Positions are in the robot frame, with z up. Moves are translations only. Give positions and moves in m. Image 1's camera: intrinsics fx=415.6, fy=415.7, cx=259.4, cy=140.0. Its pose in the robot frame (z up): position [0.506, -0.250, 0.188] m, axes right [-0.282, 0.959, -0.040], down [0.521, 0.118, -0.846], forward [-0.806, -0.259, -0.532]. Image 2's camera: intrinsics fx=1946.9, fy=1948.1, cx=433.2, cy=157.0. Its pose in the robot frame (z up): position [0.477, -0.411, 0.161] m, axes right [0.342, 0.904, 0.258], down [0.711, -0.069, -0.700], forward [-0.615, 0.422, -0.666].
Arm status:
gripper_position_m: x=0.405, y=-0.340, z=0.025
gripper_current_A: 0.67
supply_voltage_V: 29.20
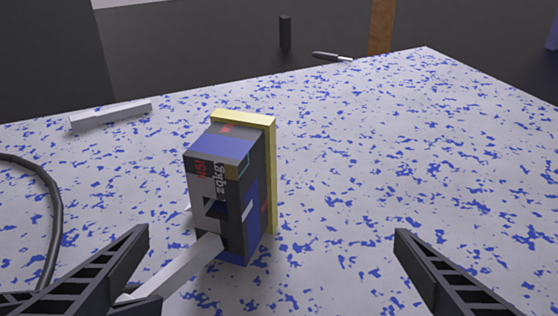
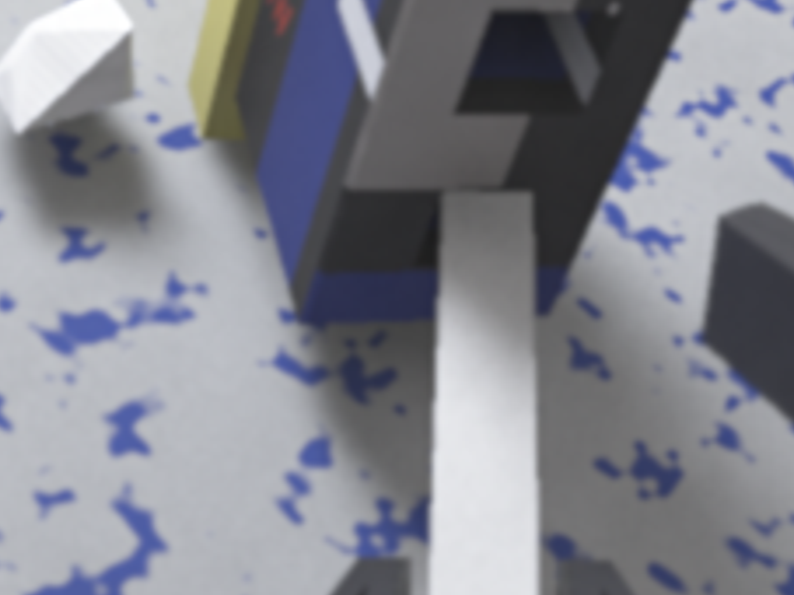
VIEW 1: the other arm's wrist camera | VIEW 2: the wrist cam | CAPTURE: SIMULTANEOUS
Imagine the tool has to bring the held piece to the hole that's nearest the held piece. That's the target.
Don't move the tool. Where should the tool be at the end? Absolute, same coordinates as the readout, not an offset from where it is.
x=0.405, y=-0.340, z=0.025

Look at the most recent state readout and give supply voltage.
29.20 V

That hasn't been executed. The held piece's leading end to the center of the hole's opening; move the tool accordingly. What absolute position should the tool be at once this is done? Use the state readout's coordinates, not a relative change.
x=0.402, y=-0.339, z=0.020
